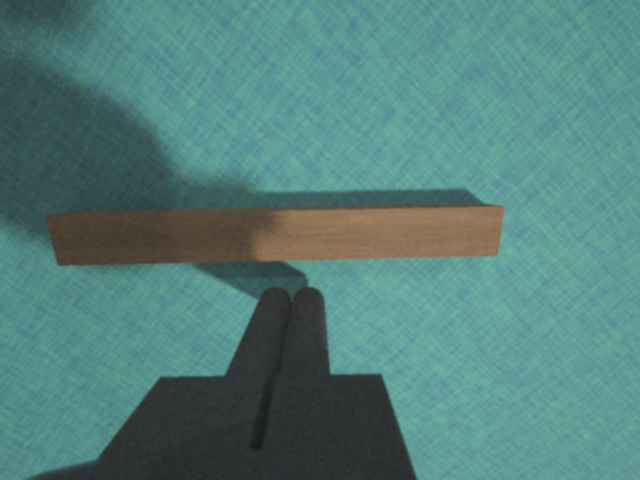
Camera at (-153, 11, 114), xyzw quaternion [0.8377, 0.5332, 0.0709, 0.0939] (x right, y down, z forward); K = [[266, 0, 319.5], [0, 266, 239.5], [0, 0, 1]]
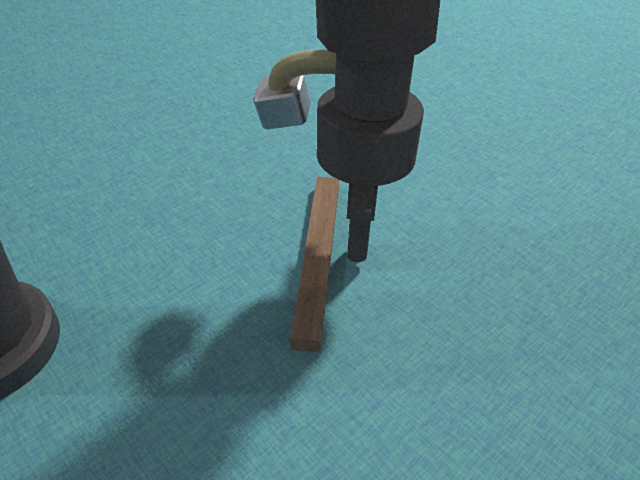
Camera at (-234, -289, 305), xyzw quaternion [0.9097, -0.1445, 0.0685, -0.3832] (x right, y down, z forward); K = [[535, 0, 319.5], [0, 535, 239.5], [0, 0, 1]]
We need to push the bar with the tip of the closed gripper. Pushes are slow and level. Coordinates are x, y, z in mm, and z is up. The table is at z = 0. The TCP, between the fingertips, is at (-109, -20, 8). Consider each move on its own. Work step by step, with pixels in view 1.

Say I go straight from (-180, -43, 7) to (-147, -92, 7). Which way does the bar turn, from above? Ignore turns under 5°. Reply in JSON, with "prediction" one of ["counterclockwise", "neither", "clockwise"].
Center of mass: (281, 233)
Path: (158, 173) to (104, 293)
Looking along the push, its line passes 52 mm right of the center of mass.
Pushing on the right turns it counterclockwise.
Answer: {"prediction": "counterclockwise"}

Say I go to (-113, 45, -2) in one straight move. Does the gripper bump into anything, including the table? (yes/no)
Path of the gripper's tip: (292, 302) to (421, 228)
Height above the table: 8 mm to -2 mm
After 28 mm, a finger hits the bar at (334, 259).
Answer: yes

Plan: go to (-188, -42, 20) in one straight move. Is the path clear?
Path of the gripper's tip: (292, 302) to (126, 148)
Height above the table: 8 mm to 20 mm
After 16 mm, a finger hits the bar at (246, 260).
Answer: No

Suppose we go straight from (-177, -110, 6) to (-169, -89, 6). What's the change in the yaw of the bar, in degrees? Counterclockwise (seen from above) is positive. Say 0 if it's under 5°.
Center of mass: (281, 233)
Path: (25, 250) to (79, 246)
The line of the push goes through the center of mass.
That leaves almost no lever to turn it.
Answer: 0

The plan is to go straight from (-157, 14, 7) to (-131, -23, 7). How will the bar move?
Center of mass: (281, 233)
Path: (316, 164) to (262, 260)
Looking along the push, its line passes 1 mm right of the center of mass.
That leaves almost no lever to turn it.
Answer: It slides along with almost no turn.
